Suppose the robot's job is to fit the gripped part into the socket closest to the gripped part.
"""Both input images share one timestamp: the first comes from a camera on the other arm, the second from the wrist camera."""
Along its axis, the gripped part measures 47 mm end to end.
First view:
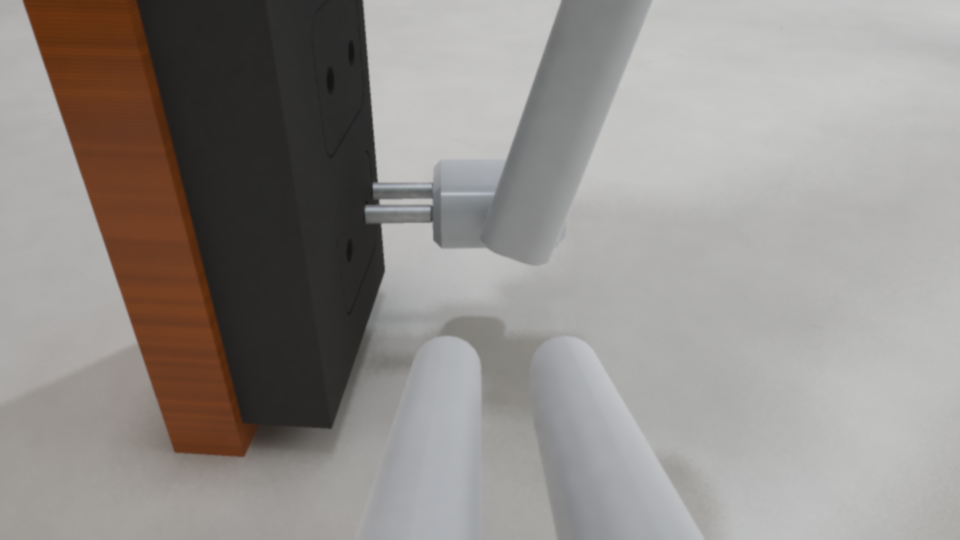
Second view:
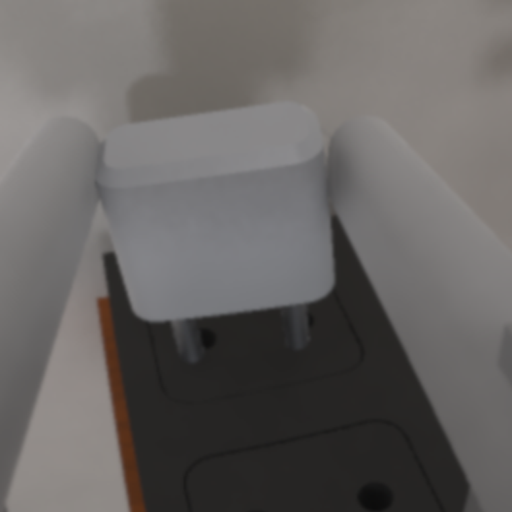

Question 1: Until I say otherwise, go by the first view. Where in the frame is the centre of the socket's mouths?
[358, 230]
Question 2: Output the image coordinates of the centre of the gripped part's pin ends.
[368, 201]
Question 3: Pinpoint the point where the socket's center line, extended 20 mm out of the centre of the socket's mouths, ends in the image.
[437, 233]
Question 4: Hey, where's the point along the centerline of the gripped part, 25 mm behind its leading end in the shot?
[468, 201]
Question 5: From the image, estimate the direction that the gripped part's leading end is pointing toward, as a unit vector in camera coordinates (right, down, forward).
[-1.00, 0.01, -0.05]
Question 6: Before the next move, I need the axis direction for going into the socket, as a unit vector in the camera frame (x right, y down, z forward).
[-1.00, -0.05, 0.06]
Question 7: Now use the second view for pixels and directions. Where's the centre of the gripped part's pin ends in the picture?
[244, 349]
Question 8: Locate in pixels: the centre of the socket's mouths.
[251, 330]
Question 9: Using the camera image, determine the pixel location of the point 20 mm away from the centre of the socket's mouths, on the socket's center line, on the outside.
[251, 251]
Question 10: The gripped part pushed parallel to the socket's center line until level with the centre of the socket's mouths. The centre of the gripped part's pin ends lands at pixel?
[244, 357]
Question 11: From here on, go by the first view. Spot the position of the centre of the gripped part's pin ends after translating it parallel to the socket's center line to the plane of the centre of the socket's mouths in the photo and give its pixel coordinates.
[358, 201]
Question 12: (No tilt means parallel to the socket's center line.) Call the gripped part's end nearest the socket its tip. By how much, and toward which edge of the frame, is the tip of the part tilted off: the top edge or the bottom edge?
3° toward the bottom edge
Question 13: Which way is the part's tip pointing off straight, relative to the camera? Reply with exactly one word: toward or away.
toward
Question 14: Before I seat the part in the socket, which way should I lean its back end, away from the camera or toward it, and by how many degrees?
Toward the camera, by 6 degrees.
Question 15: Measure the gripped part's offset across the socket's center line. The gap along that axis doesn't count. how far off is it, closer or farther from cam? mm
closer, 0.8 mm
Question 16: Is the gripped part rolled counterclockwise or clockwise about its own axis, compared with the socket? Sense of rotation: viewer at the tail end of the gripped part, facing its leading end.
Clockwise
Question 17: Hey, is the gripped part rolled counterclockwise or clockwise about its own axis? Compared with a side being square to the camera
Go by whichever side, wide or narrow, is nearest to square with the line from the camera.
Counterclockwise
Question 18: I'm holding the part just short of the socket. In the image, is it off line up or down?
up
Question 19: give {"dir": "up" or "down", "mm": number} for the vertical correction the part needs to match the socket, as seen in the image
{"dir": "down", "mm": 7.1}
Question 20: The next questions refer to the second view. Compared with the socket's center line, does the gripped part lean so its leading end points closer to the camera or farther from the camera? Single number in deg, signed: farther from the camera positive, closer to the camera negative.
+1
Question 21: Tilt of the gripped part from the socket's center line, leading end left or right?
Right
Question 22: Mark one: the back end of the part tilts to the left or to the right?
left
